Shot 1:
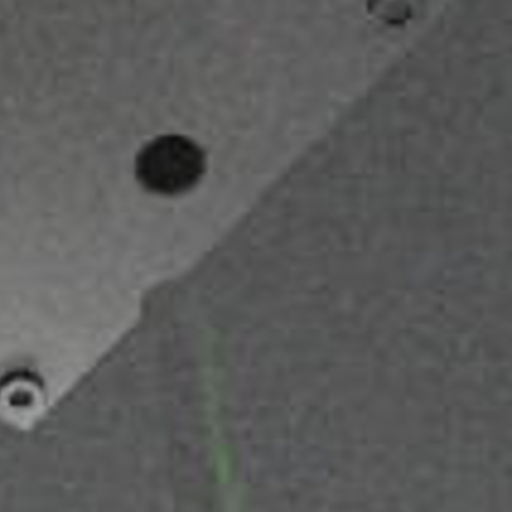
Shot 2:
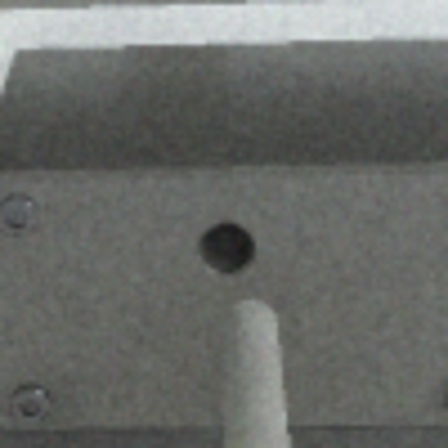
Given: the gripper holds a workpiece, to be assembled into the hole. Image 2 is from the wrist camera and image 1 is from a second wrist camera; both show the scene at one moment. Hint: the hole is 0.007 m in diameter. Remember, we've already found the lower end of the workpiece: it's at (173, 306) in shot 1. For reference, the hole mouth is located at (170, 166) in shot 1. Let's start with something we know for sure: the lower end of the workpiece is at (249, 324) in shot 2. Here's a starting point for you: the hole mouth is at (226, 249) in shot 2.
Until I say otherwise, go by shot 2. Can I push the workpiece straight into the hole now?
Not yet. Shift the workpiece 2.7 mm to the left and 0.7 mm nearer to the camera. Then slide it straight in.
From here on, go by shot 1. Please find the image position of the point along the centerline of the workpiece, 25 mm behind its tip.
(202, 477)
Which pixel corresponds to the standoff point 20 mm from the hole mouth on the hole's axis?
(194, 279)
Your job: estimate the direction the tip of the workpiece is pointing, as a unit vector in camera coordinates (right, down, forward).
[-0.05, -0.67, 0.74]
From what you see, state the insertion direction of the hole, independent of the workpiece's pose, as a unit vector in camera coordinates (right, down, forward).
[-0.06, -0.66, 0.75]
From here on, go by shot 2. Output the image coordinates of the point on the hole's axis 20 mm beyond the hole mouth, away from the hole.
(227, 313)
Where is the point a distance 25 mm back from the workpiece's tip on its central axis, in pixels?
(256, 423)
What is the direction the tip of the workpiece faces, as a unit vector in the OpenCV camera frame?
[0.05, -0.47, 0.88]
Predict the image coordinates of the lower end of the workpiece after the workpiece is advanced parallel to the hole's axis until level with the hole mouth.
(246, 254)
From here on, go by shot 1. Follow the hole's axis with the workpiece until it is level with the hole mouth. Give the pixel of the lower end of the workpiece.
(148, 180)
